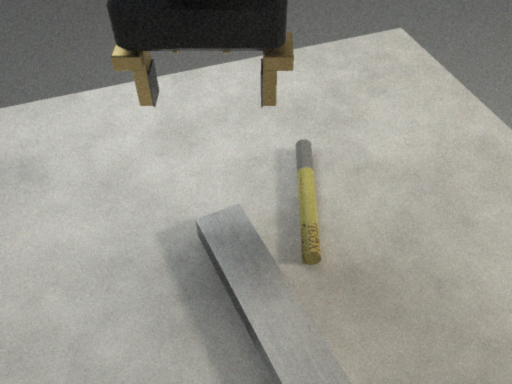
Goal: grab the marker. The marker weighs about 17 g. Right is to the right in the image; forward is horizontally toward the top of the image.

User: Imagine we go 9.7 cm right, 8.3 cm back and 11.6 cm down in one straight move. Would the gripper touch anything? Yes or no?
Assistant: Yes
